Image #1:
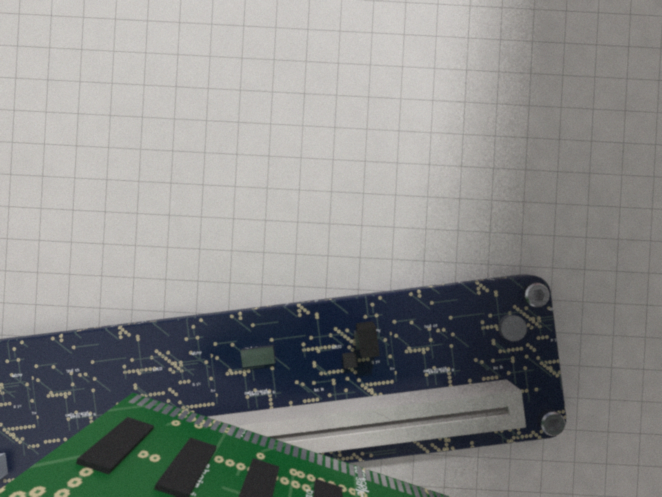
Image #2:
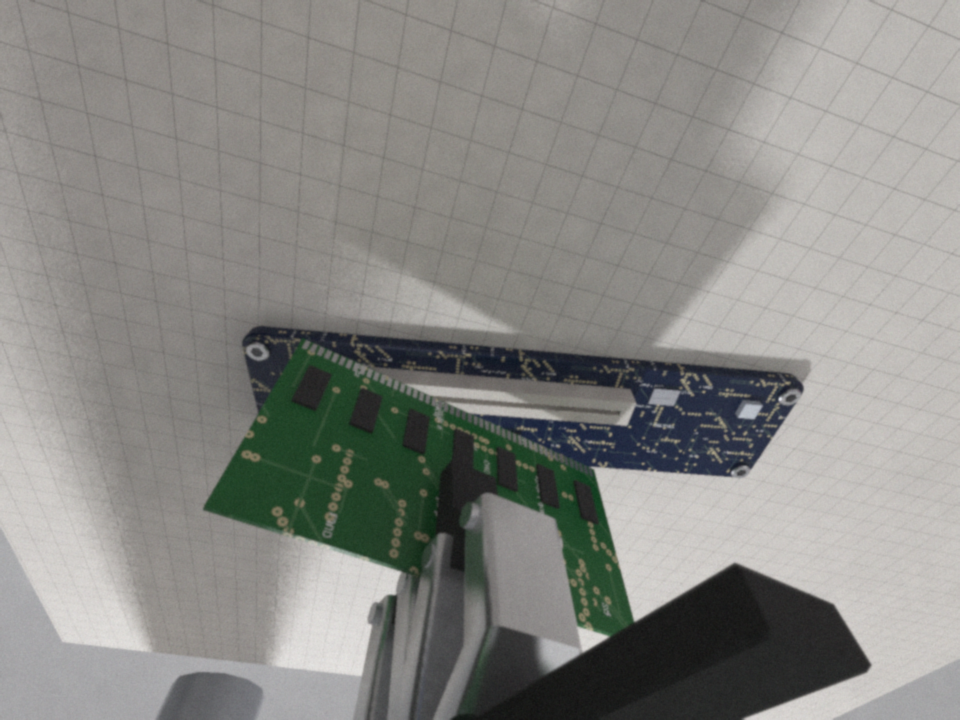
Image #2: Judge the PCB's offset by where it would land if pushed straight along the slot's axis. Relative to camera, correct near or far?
Far

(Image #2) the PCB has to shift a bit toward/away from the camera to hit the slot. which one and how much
away, 1.9 mm

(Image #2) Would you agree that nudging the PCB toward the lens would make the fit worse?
Yes

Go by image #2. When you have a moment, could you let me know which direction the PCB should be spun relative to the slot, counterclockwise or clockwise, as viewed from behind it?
Counterclockwise
